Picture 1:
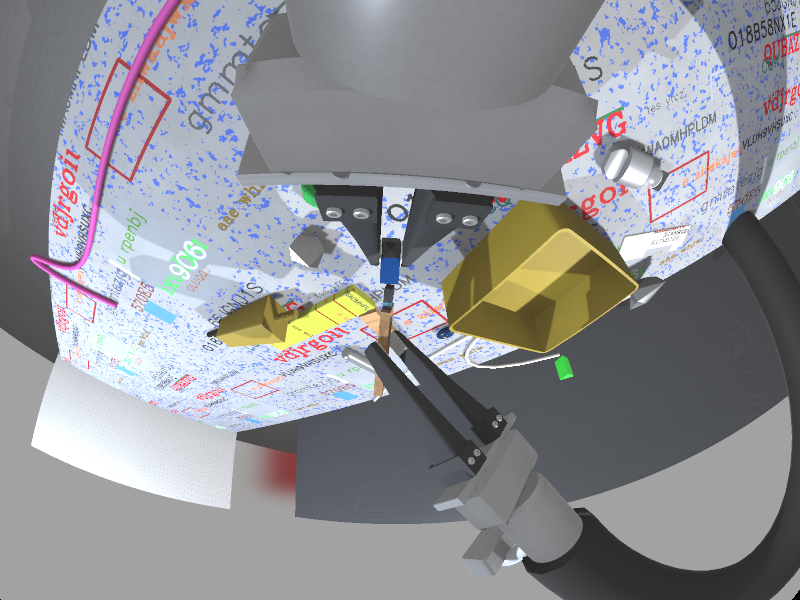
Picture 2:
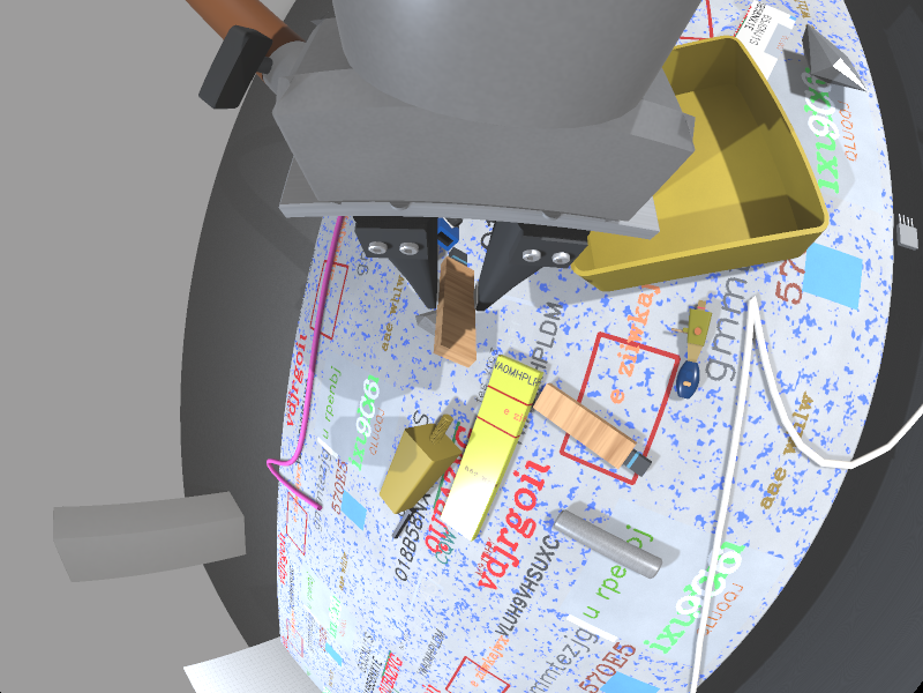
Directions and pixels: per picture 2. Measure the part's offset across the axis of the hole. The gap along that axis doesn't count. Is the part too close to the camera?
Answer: No.
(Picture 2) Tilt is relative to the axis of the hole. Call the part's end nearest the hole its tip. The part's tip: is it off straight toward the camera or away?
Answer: Toward, by 2°.
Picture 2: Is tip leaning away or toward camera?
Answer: toward
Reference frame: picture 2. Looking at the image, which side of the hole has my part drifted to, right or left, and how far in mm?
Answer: Right, 8.4 mm
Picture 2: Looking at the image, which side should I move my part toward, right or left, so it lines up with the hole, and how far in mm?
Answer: Left, 8.4 mm
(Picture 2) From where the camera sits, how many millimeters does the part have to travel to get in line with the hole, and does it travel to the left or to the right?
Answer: 8.4 mm, to the left
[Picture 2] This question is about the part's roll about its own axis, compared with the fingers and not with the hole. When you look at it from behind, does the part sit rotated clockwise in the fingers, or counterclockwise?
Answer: clockwise
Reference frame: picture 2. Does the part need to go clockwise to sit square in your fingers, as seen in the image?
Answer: No
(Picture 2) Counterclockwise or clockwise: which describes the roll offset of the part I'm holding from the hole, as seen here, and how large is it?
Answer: Counterclockwise, 10°.
